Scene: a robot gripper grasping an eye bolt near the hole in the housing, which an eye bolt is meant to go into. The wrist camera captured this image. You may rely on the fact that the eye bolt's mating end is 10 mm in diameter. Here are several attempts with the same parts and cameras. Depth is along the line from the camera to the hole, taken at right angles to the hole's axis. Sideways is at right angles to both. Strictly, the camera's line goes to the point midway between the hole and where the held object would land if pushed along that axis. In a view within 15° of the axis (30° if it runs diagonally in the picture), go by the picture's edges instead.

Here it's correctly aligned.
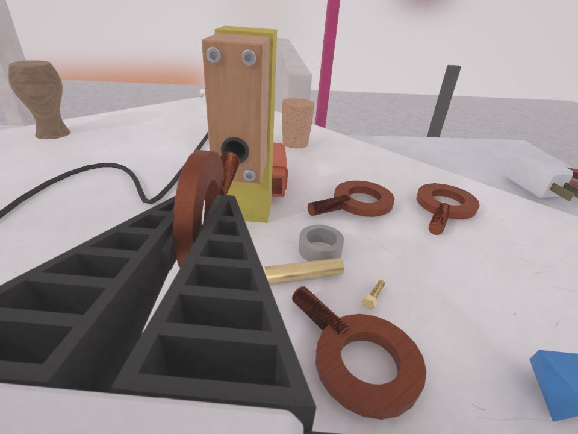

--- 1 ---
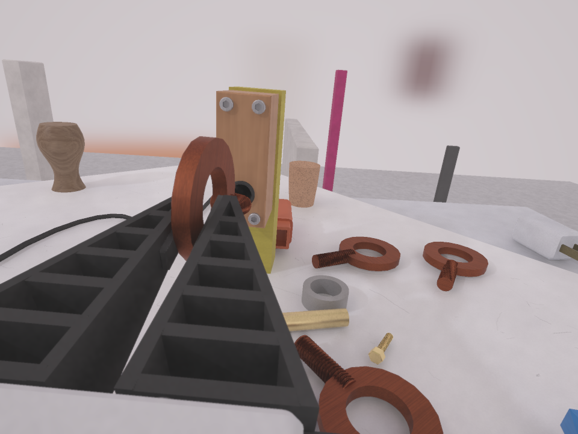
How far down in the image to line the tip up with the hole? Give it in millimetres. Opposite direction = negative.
-2
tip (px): [242, 204]
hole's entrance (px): [240, 194]
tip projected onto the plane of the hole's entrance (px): [245, 199]

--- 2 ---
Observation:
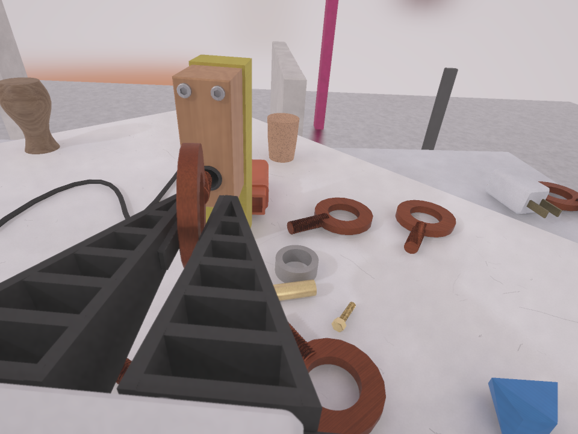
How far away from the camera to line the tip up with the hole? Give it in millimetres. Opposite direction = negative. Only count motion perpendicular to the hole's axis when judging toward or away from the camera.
4
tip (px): [201, 179]
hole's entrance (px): [208, 179]
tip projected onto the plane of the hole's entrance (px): [207, 170]

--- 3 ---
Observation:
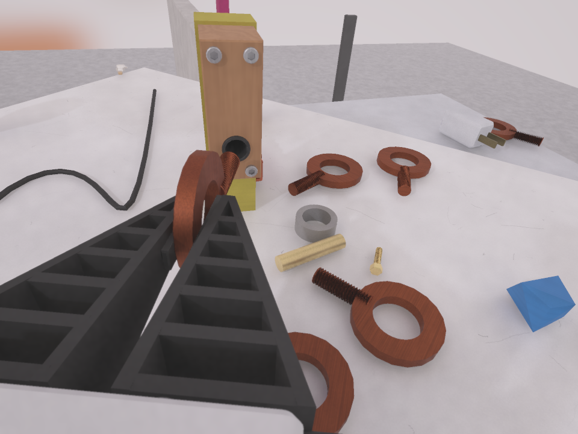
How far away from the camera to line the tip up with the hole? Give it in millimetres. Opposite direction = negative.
0
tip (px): [229, 160]
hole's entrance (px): [236, 150]
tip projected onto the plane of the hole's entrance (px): [228, 151]

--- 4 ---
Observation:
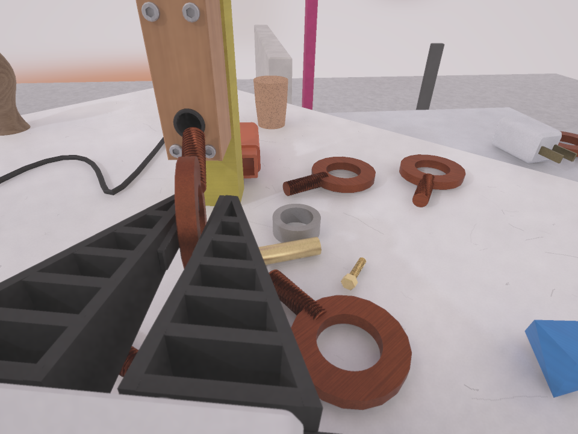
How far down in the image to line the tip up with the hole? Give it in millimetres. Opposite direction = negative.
-4
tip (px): [193, 135]
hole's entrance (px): [188, 125]
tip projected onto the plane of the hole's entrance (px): [195, 132]

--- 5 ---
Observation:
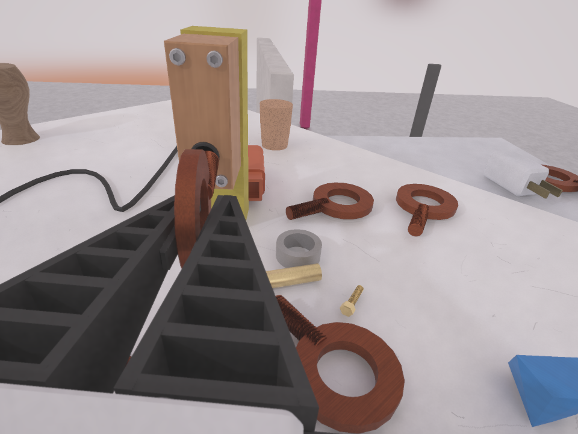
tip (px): [208, 160]
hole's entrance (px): [204, 156]
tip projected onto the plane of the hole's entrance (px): [210, 157]

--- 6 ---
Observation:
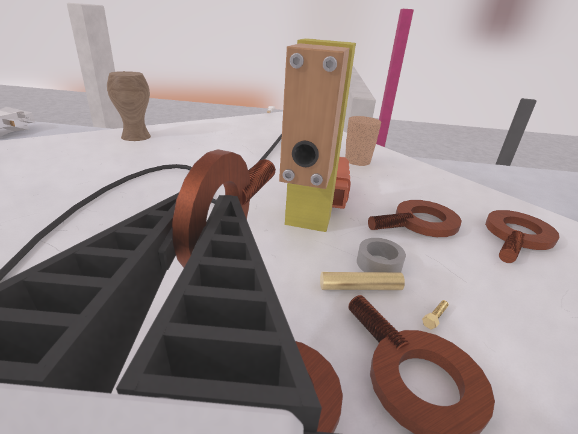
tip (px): [266, 168]
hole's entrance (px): [304, 154]
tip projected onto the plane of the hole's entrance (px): [278, 154]

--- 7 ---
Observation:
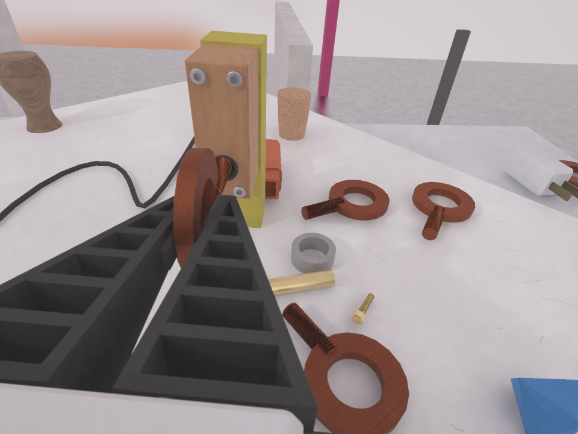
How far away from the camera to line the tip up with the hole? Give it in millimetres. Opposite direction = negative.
4
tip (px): [221, 166]
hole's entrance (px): [223, 169]
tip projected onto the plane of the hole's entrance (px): [223, 162]
